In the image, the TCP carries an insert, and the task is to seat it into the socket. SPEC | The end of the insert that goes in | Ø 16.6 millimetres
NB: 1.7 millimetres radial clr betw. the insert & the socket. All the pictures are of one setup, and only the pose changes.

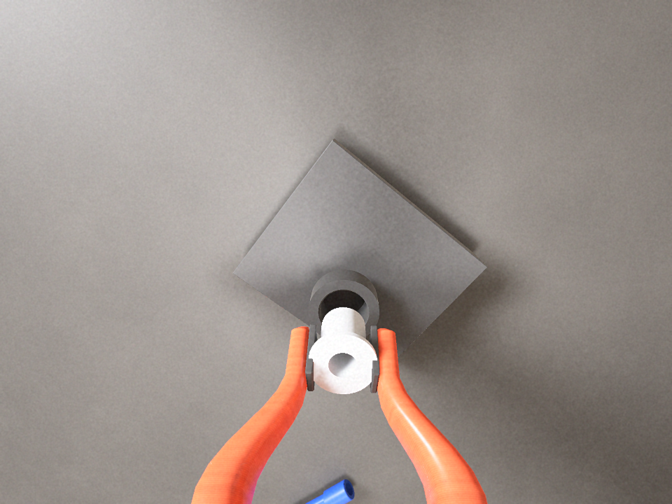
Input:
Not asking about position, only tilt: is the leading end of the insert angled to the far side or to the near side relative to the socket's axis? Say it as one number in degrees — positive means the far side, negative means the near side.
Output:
0

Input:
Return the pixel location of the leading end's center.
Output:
[343, 326]

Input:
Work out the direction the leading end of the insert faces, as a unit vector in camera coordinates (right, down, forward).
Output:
[0.02, -0.31, 0.95]

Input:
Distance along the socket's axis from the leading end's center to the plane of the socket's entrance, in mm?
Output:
11.2 mm

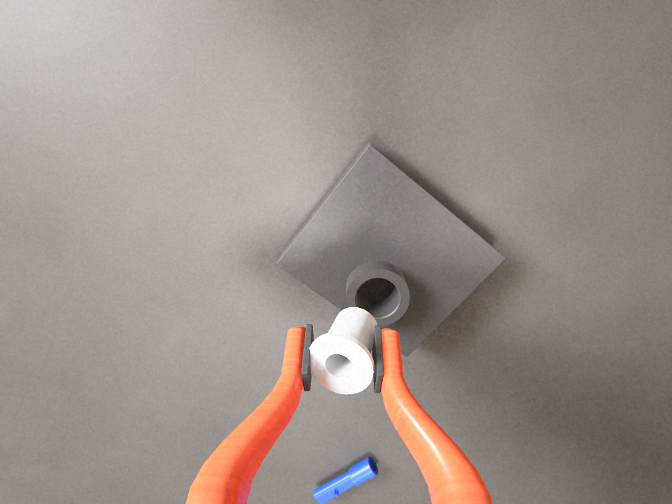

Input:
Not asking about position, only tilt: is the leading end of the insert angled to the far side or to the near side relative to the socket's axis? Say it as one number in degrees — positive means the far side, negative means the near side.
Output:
-1

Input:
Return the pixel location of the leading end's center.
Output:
[356, 326]

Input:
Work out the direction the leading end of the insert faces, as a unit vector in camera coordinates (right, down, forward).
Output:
[0.27, -0.34, 0.90]

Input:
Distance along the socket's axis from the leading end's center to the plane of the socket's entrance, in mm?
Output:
29.1 mm
